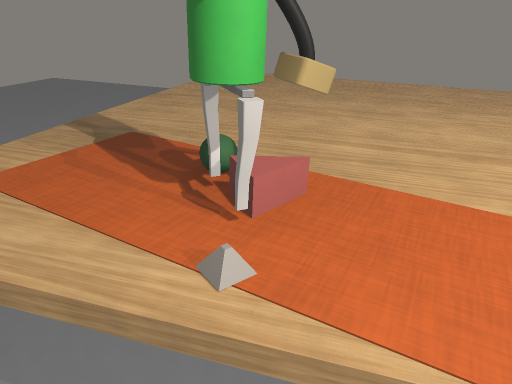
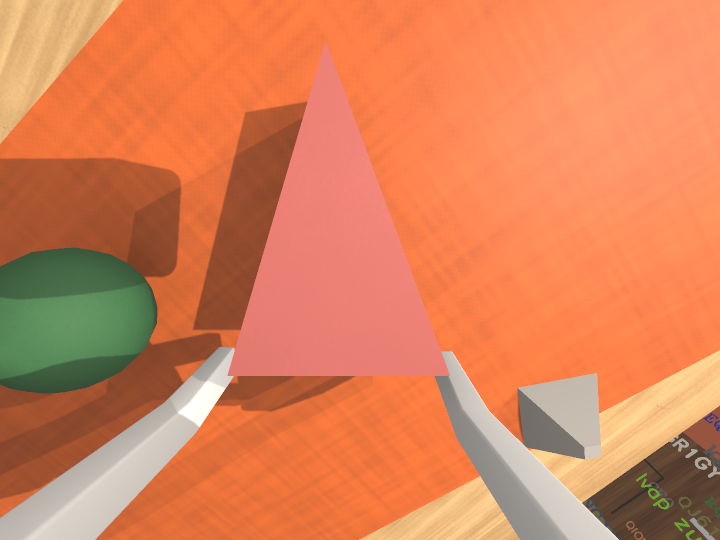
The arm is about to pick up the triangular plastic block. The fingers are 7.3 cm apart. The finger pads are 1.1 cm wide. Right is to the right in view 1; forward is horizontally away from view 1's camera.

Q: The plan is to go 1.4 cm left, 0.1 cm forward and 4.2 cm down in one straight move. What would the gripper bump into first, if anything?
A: The table
